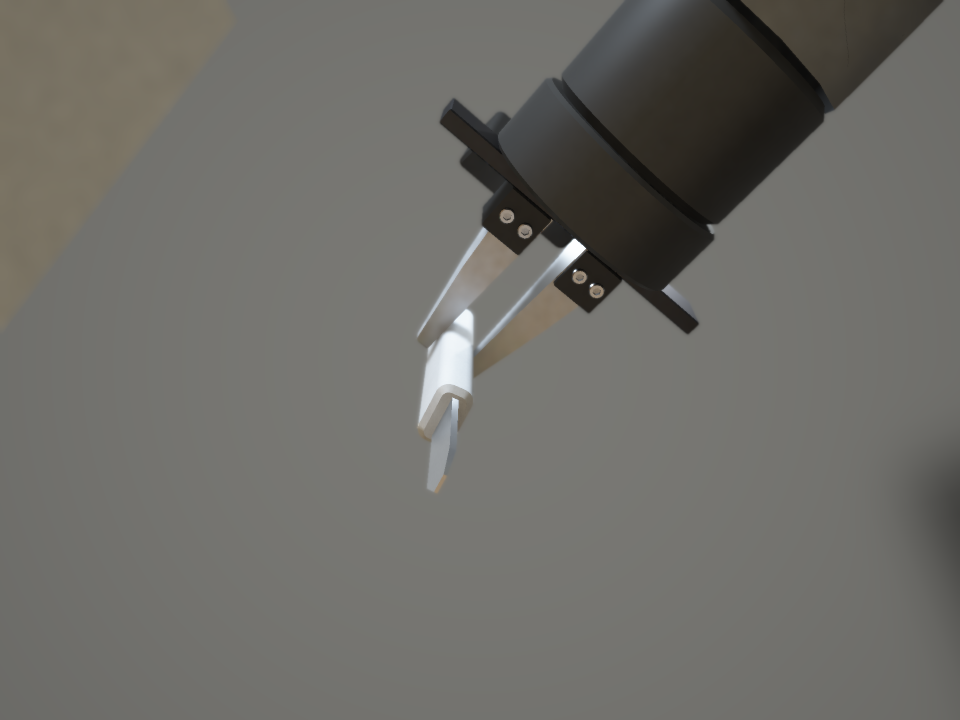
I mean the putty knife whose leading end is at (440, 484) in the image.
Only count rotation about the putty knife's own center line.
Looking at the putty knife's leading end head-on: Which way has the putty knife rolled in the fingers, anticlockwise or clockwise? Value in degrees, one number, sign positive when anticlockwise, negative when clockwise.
+14

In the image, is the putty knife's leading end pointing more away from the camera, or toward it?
toward

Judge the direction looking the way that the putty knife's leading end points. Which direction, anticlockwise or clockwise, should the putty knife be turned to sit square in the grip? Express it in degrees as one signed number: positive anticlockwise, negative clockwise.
+14

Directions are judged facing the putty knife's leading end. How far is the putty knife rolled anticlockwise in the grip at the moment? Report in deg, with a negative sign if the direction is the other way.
+14

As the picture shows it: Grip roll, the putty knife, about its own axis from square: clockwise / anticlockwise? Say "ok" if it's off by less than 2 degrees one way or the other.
anticlockwise
